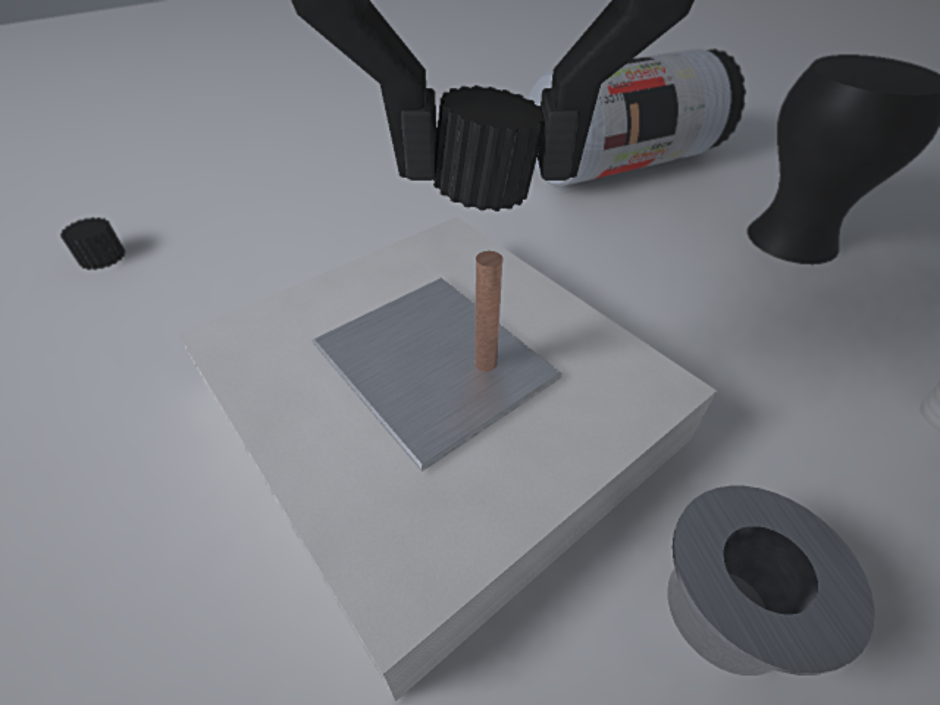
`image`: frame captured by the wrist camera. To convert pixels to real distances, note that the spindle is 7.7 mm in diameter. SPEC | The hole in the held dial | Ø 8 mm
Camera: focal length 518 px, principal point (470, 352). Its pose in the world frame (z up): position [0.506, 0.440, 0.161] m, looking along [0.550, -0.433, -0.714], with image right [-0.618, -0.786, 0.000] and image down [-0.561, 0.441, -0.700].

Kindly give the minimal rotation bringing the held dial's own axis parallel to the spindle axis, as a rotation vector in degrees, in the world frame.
[-7, 5, 0]

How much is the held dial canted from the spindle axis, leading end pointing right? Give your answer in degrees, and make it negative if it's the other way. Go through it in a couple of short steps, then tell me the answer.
Leading end at (480, 185)
10 mm back along its center line: (487, 142)
If it were straight, that would be at (481, 142)
The difference has a component of 6.7 px right
At about 4.63 px/mm, that's 6.7 / 4.63 = 1.4 mm
Its upper end leans asin(1.4 / 10) = 8° that way, so its leading end points left
Answer: -8

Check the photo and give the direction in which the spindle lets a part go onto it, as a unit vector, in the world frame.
[0.00, 0.00, -1.00]

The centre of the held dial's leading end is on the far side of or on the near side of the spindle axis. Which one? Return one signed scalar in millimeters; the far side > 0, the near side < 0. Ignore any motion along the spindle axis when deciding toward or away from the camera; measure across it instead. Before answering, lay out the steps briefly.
Leading end at (480, 185), spindle at (489, 258)
Gap along the axis ≈ 28.3 mm
Pushed straight on, it lands at (478, 283)
Its miss has a component of 24.9 px to the near side
Scale that way ≈ 2.18 px/mm
Offset = 24.9 / 2.18 = 11.4 mm
Answer: -11.4

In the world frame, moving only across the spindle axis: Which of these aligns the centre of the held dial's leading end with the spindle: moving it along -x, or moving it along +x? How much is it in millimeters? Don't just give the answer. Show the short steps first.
Move right ≈ 2.7 mm, along [-0.64, -0.76, 0.00]
Move to the far side ≈ 11.4 mm, along [0.76, -0.64, 0.00]
x: 2.7 × -0.64 + 11.4 × 0.76 = 6.9 mm
Answer: 6.9 mm +x

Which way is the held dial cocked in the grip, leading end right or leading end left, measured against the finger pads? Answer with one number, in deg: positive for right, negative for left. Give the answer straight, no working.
-8

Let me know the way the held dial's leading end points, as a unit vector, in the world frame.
[0.09, 0.11, -0.99]

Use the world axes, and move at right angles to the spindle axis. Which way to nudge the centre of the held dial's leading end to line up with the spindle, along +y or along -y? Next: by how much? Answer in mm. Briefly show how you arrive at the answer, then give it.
Move right ≈ 2.7 mm, along [-0.64, -0.76, 0.00]
Move to the far side ≈ 11.4 mm, along [0.76, -0.64, 0.00]
y: 2.7 × -0.76 + 11.4 × -0.64 = -9.3 mm
Answer: 9.3 mm -y

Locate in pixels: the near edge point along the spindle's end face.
(489, 266)

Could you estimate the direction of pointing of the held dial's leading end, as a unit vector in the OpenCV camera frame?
[-0.14, 0.69, 0.71]

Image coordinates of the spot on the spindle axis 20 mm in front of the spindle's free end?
(491, 193)

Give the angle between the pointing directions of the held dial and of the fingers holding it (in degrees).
8
